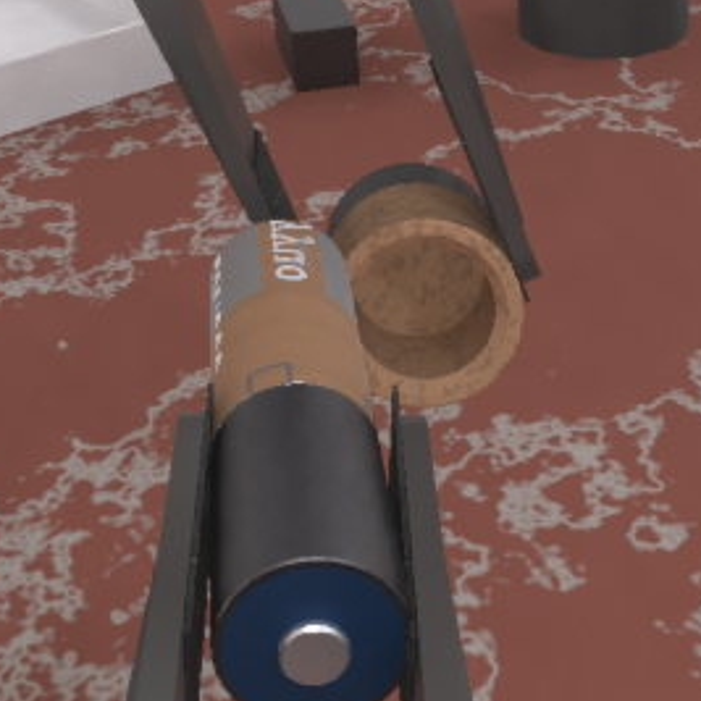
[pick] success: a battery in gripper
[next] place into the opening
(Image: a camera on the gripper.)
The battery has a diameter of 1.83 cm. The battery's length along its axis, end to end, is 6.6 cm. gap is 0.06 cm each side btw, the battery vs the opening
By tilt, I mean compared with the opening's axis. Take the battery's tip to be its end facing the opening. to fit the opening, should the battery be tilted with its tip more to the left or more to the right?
right
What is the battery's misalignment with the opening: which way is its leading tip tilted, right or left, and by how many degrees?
Left, 3.2 degrees
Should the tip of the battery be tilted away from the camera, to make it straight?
Yes
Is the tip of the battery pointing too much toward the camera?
Yes
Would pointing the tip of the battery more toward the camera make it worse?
Yes
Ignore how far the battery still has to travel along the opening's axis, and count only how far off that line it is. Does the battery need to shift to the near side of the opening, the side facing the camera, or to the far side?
far
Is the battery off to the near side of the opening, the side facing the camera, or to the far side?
near
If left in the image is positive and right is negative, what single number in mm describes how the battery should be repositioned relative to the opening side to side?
-19.2 mm
